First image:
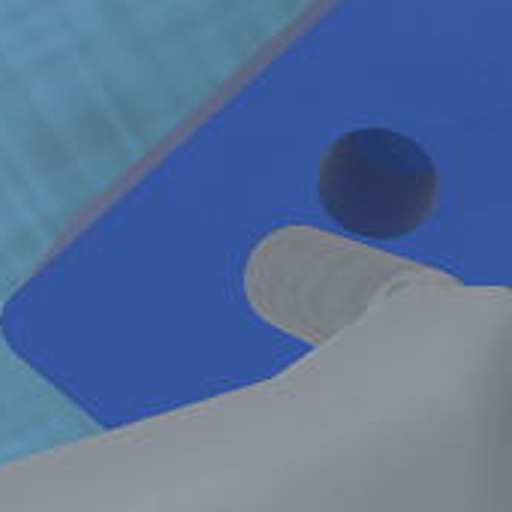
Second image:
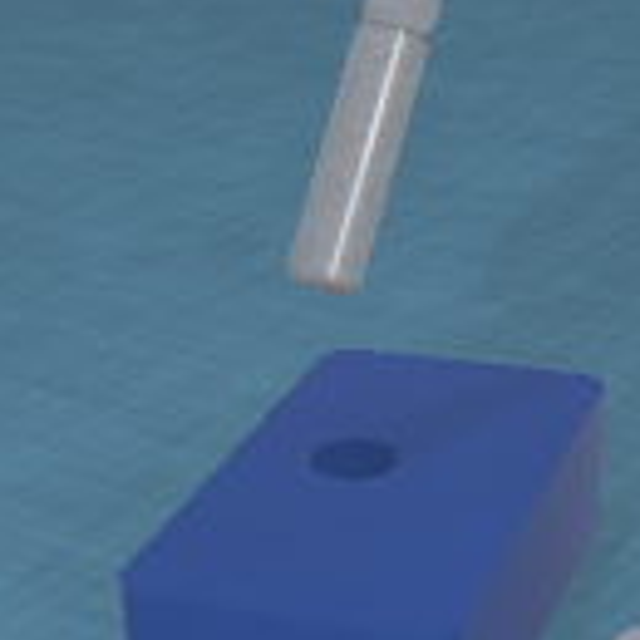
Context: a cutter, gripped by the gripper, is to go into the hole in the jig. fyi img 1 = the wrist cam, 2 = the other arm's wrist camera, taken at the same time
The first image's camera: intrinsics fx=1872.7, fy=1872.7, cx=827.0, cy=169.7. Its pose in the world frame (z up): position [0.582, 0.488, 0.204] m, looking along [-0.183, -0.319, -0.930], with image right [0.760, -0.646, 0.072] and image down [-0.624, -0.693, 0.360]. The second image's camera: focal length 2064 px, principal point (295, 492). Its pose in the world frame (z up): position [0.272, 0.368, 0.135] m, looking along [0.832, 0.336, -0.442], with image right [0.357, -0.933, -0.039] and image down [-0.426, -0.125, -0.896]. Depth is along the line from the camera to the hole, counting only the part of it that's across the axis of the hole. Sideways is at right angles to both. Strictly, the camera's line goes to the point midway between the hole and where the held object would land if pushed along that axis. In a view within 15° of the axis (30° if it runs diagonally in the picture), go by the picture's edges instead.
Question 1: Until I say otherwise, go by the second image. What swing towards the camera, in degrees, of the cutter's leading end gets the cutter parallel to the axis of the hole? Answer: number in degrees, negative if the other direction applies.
-27

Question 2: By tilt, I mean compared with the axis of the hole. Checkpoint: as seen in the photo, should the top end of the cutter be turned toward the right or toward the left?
left

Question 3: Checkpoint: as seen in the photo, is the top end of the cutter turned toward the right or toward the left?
right

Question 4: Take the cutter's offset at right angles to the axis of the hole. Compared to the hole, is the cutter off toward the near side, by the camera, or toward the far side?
Toward the near side, 1.2 mm.
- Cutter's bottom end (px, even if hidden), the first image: (293, 276)
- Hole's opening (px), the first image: (377, 184)
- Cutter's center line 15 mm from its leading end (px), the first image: (345, 298)
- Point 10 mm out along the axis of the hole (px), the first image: (362, 220)
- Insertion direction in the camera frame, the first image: [-0.07, -0.36, 0.93]
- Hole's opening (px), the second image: (354, 458)
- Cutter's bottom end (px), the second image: (320, 287)
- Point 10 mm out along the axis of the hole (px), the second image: (352, 390)
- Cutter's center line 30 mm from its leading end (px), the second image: (385, 63)
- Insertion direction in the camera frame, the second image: [0.04, 0.90, 0.44]
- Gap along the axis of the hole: 25.1 mm
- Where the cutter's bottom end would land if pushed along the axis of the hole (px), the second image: (326, 463)
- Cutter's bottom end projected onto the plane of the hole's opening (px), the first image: (339, 178)

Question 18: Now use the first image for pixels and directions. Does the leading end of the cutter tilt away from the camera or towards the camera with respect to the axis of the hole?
Away

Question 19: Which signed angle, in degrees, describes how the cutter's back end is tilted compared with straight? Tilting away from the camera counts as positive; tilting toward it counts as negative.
-26°

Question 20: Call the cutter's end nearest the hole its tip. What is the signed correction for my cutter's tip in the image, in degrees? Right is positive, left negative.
19°

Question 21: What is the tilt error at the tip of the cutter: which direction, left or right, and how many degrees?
Left, 19°
